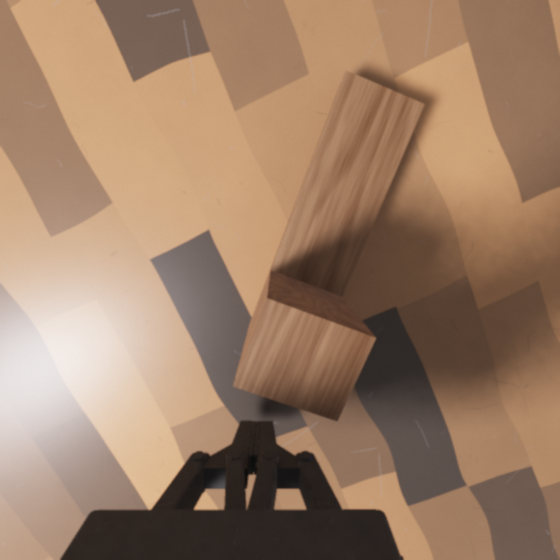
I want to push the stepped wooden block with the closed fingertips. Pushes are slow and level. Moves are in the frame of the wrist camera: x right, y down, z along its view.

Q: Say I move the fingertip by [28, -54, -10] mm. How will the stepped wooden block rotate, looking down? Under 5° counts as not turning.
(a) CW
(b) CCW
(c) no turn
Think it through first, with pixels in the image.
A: The push goes from [256, 429] to [316, 324].
In the image, it goes mostly up.
The center of mass is at [313, 277]. Projected to the push's height, it's at [310, 272].
The push's line passes right of the center of mass.
Pushing up, right of the center of mass, turns it counterclockwise.
Answer: b

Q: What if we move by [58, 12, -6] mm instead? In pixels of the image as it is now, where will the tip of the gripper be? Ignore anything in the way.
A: [377, 460]
